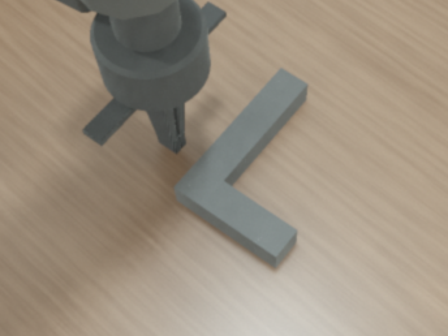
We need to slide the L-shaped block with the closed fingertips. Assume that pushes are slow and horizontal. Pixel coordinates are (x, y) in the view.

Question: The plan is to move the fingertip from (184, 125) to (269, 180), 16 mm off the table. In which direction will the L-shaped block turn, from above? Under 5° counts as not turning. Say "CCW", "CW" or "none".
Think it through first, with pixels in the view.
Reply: In the view, it goes mostly right.
The center of mass is at (245, 168).
The push's line passes through the center of mass.
Pushing right, through the center of mass, slides it with almost no turn.
Answer: none
